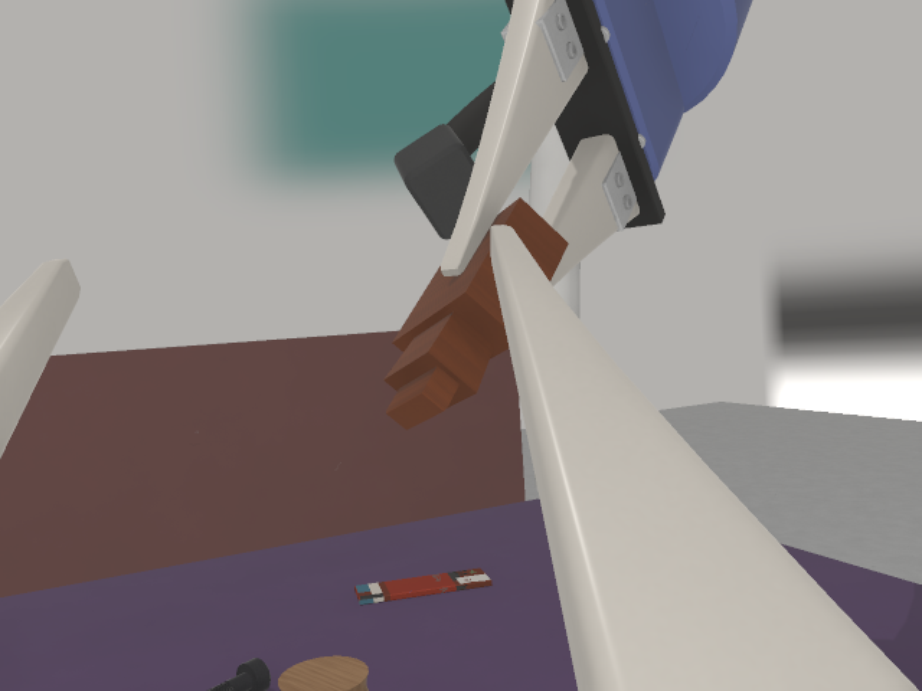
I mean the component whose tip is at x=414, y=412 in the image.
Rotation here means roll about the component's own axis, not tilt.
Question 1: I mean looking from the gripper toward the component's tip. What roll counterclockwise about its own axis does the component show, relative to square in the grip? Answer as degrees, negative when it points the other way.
-25

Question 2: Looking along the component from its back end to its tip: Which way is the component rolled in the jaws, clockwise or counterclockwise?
clockwise

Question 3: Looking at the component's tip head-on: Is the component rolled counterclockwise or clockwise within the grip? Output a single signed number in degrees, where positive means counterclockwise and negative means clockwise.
25

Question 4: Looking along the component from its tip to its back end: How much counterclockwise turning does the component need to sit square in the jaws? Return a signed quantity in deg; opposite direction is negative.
-25
